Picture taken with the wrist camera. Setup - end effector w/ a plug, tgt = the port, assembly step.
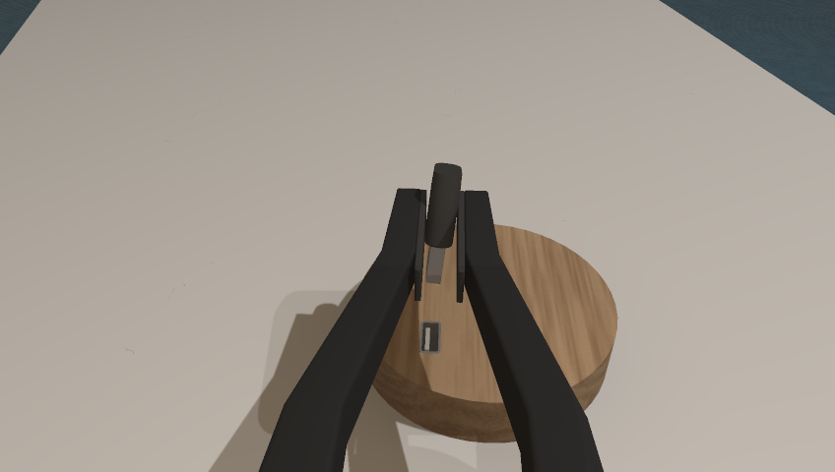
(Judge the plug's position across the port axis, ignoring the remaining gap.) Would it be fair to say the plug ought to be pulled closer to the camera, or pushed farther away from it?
pulled

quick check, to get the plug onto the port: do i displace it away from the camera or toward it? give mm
toward the camera, 3.9 mm

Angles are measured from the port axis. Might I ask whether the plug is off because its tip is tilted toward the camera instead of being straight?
Yes

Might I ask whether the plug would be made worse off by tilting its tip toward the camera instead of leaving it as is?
Yes

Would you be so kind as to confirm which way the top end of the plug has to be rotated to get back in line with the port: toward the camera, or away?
Toward

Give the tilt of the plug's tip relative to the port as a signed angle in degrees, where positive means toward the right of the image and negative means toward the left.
-6°

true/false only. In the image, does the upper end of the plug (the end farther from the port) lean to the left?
false

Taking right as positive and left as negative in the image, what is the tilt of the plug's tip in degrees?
-6°
